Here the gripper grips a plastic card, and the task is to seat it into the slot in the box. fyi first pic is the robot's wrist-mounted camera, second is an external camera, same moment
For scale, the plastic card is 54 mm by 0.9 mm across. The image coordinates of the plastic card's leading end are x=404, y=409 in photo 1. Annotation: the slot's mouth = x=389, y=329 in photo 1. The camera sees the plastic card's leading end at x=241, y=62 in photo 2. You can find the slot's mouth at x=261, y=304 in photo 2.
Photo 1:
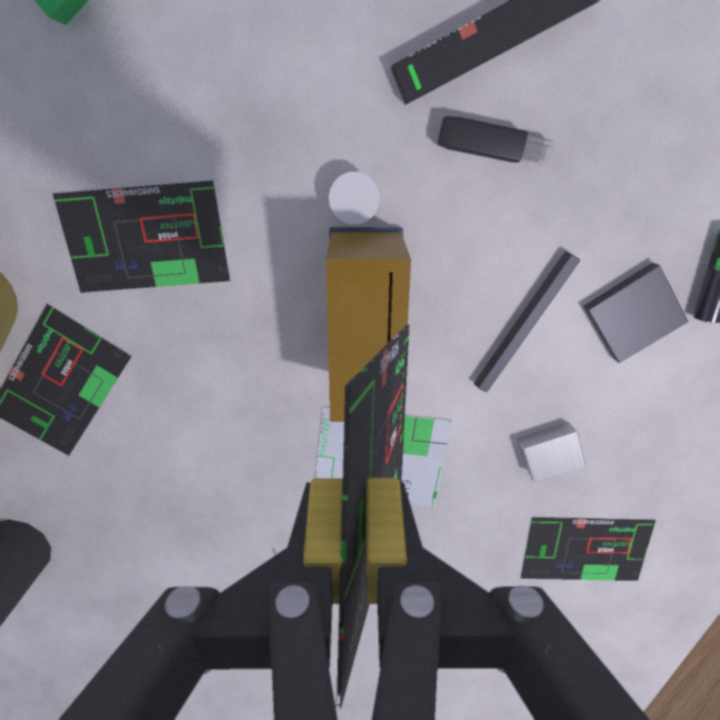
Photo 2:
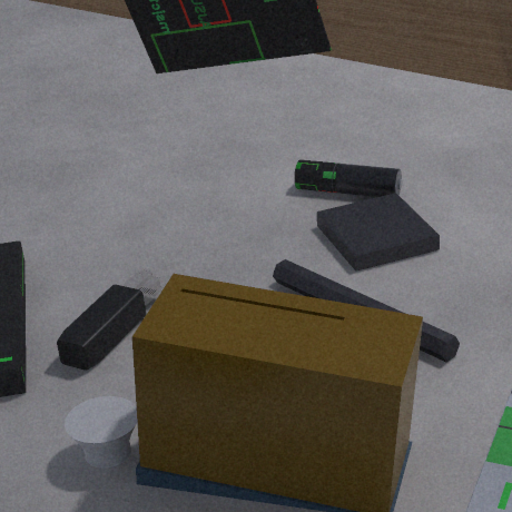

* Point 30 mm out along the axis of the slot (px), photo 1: x=393, y=357
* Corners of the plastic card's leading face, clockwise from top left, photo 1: x=406, y=328, x=409, y=328, x=401, y=485, x=399, y=485
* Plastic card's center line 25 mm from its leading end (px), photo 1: x=394, y=433
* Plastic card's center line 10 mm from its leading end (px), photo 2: x=230, y=31
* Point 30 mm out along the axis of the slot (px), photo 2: x=262, y=224
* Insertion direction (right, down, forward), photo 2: [-0.04, 0.82, 0.57]
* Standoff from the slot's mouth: 82.1 mm
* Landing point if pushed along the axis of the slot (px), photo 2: x=240, y=301
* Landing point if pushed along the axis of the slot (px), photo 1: x=389, y=315

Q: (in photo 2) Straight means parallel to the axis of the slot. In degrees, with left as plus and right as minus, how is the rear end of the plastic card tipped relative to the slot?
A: +18°

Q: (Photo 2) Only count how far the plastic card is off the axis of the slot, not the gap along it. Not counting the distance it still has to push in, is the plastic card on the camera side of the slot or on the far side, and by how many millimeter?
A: On the far side, 1.7 mm.

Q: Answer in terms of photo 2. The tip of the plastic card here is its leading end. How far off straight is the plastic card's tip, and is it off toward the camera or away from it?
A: 7°, away from the camera

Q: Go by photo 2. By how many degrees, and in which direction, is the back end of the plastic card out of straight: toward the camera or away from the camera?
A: 7°, toward the camera
